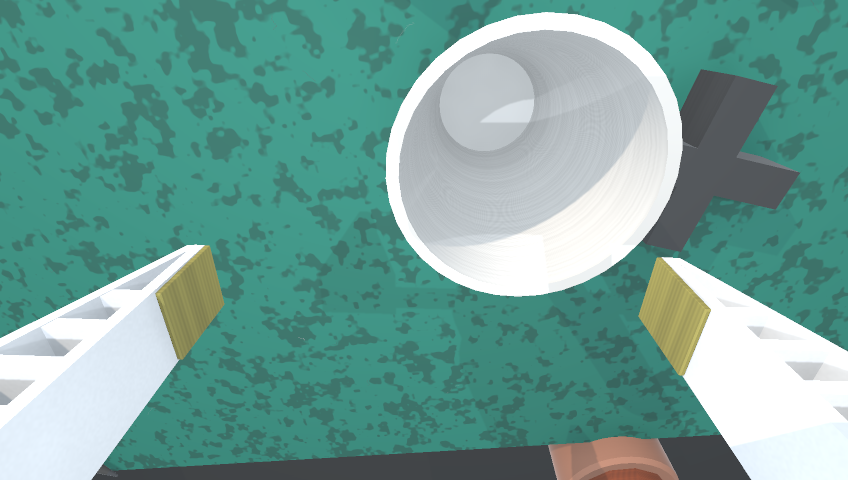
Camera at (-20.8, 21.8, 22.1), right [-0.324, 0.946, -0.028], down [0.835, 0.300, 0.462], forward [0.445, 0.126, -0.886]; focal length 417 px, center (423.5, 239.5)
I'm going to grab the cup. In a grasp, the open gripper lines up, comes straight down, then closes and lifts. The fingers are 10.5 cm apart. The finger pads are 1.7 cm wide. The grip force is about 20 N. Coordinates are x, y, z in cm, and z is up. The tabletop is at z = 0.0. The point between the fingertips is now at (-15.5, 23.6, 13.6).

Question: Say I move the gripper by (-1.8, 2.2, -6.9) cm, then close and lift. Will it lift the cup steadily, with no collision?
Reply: Yes.

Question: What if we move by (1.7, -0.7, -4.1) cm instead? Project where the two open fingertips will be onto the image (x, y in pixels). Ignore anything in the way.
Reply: (246, 244) and (548, 252)

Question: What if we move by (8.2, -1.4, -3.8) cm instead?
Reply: (206, 373) and (462, 382)

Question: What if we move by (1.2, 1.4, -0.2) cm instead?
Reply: (270, 323) and (666, 335)

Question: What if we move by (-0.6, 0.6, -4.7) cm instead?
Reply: (302, 192) and (610, 200)

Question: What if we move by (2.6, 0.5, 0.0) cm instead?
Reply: (225, 355) and (608, 367)

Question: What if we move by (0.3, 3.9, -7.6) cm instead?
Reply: (394, 211) and (645, 217)

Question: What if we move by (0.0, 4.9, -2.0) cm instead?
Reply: (410, 286) and (759, 296)
